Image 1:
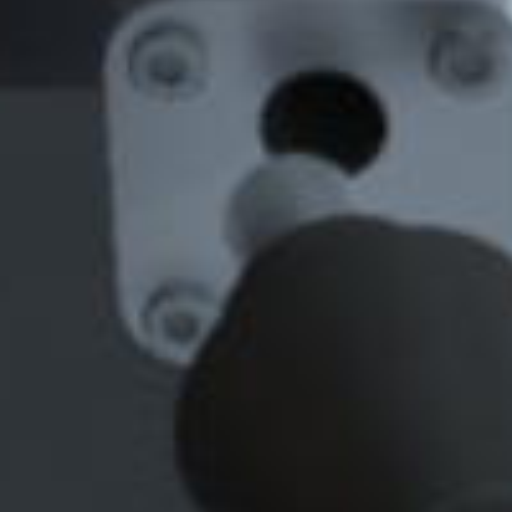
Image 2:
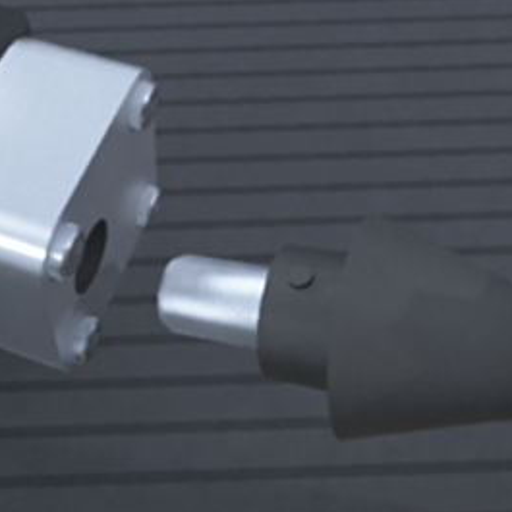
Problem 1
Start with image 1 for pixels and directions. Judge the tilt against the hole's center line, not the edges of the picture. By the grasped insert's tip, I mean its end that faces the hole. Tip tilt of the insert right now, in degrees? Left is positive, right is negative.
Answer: +17°
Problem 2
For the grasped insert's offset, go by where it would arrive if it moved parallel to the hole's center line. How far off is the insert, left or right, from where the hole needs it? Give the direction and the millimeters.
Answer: 2.5 mm left
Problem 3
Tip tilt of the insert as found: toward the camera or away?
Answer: As found, the tip is tilted 2° away from the camera.
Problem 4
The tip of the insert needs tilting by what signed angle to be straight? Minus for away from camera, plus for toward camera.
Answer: +2°
